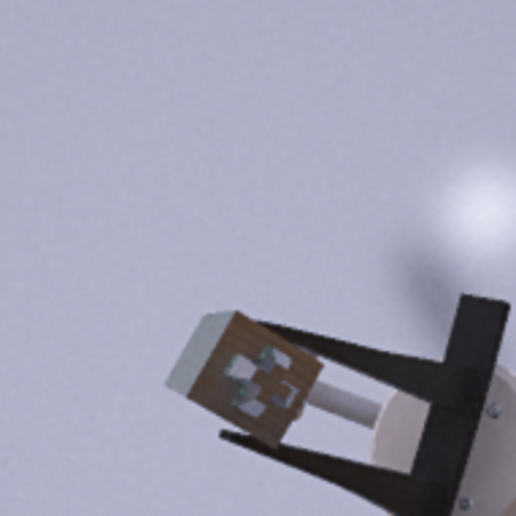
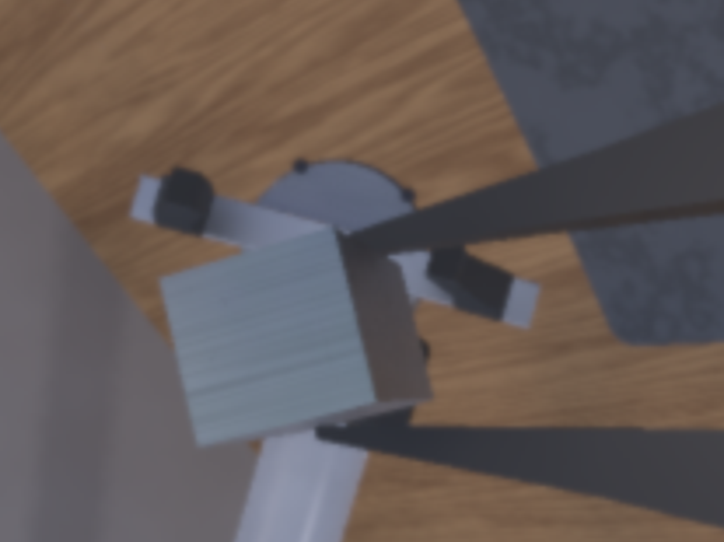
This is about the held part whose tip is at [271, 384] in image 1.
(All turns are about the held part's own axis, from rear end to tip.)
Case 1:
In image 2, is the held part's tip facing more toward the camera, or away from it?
Away
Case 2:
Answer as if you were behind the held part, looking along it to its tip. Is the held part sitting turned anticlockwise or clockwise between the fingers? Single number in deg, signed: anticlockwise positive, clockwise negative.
13.7
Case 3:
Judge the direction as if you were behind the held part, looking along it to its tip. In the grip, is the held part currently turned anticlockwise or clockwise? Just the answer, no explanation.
Anticlockwise
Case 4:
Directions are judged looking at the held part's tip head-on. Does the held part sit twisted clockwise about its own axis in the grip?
Yes
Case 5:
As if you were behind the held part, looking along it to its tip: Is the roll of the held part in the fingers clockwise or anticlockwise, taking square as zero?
Anticlockwise
